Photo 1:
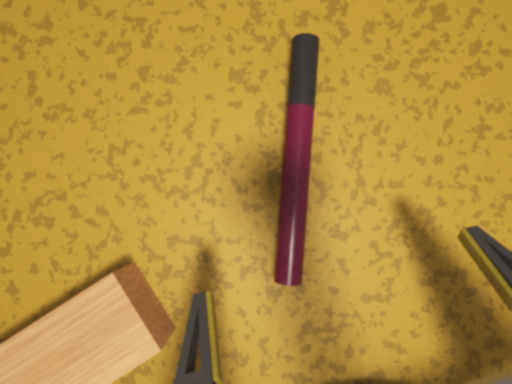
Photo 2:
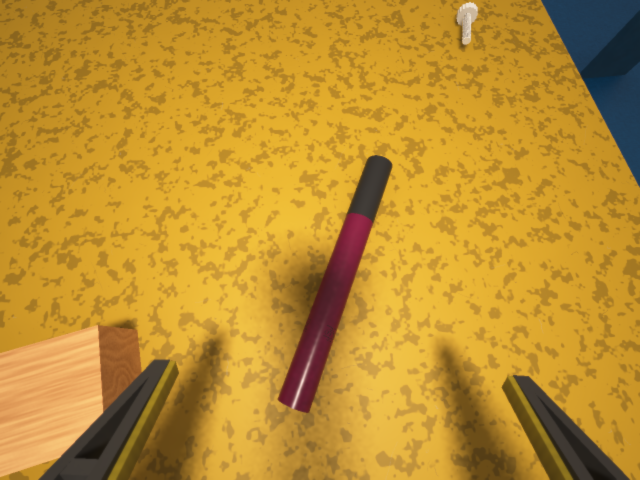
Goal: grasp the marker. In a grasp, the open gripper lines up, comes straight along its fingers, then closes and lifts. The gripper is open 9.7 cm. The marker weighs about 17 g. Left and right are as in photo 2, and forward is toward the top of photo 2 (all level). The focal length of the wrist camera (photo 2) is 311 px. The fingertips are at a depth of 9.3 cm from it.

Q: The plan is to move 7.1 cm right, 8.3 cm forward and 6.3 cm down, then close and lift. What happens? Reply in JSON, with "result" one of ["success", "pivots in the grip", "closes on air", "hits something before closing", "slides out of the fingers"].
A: {"result": "hits something before closing"}

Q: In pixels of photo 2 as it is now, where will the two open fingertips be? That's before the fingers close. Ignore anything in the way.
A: (368, 206) and (535, 214)

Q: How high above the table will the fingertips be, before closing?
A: 0.7 cm

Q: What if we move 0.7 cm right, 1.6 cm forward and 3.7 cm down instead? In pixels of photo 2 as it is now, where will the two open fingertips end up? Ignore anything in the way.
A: (237, 321) and (463, 331)

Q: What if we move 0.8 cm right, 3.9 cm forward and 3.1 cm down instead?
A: (241, 267) and (464, 277)

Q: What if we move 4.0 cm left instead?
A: (43, 366) and (369, 380)

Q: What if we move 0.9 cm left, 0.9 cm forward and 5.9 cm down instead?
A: (213, 340) and (412, 349)

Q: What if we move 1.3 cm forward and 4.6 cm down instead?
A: (225, 330) and (440, 340)

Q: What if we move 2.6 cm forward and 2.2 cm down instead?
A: (211, 291) and (458, 302)
